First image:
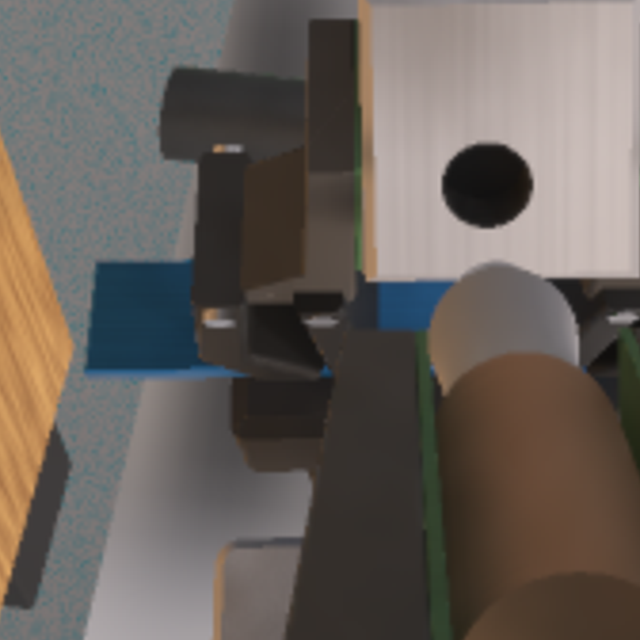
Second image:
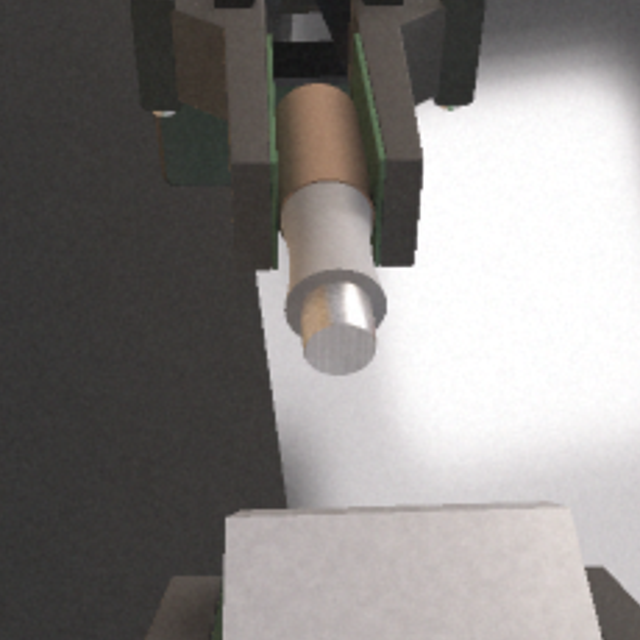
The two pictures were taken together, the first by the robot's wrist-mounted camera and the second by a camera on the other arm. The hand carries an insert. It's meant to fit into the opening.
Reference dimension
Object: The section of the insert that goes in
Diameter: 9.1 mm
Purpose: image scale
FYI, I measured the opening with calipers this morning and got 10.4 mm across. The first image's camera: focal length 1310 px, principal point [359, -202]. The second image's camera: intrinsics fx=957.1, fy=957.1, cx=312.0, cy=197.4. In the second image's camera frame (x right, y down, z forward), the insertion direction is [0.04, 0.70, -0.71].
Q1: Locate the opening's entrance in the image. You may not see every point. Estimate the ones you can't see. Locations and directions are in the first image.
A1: [487, 185]
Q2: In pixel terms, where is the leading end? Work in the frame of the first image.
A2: [496, 308]
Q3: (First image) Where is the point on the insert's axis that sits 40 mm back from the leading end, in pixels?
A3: [548, 552]
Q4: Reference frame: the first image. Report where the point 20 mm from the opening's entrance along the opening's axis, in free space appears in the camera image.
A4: [505, 277]
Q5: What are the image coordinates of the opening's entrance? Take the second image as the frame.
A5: [370, 557]
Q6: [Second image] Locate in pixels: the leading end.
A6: [340, 350]
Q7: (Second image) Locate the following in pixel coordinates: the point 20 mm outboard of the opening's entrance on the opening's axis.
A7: [356, 391]
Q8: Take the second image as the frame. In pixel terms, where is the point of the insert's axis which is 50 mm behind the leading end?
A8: [317, 134]
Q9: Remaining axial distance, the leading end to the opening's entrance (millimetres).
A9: 26.1 mm
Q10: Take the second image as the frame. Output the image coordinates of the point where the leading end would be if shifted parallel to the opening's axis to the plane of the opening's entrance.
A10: [355, 559]
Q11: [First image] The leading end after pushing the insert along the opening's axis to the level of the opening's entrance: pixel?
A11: [473, 183]
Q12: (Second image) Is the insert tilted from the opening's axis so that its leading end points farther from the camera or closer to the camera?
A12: Closer
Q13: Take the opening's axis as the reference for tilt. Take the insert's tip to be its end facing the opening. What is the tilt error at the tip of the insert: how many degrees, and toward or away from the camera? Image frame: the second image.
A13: 9° toward the camera
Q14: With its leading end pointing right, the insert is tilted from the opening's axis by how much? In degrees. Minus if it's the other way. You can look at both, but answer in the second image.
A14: +1
